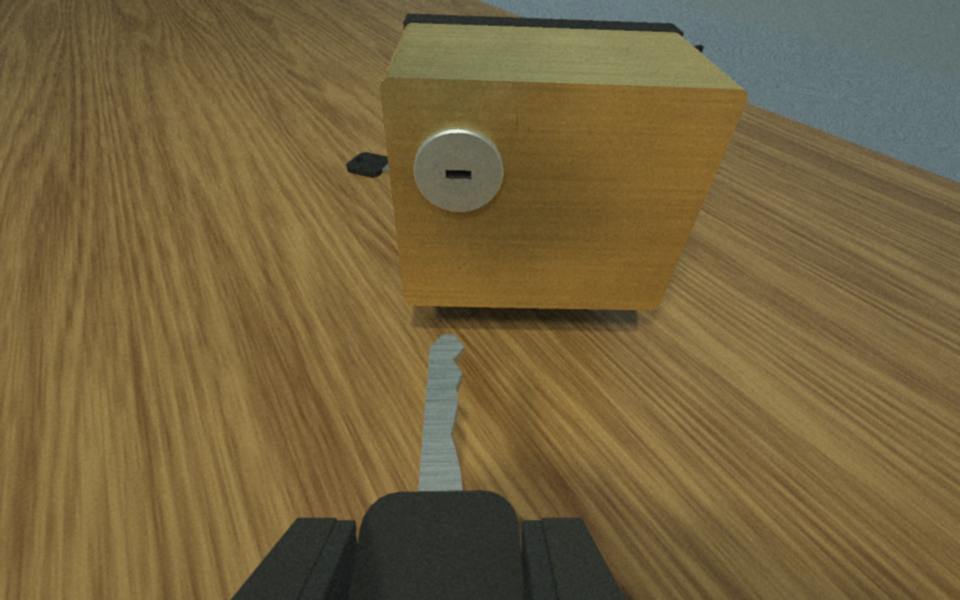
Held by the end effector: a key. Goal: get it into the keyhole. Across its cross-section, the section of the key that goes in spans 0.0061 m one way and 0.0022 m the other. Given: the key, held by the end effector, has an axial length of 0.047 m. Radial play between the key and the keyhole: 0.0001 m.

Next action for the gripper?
Shift the key 6 mm nearer to the camera. Then guide it straight in.
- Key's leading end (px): (448, 338)
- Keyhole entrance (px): (458, 174)
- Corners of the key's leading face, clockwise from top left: (443, 334), (453, 333), (454, 342), (443, 342)
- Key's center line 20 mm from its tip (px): (444, 442)
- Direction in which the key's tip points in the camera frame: [-0.02, -0.69, 0.72]
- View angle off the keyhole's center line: 28°
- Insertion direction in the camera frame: [0.00, -0.69, 0.72]

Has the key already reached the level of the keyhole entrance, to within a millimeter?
No
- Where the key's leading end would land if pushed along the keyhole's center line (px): (457, 197)
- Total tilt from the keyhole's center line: 1°
